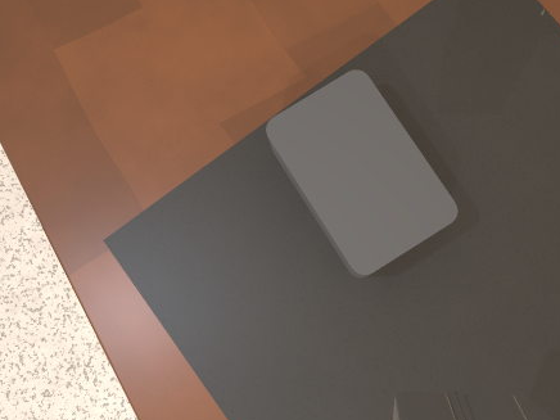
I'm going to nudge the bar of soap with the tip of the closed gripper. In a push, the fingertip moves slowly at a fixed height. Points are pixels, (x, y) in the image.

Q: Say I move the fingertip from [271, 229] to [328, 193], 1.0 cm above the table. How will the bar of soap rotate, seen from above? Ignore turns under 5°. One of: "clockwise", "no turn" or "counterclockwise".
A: no turn

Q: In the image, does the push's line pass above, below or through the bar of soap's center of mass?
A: Through it

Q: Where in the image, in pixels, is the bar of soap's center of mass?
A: [358, 176]

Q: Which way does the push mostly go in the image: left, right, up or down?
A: right
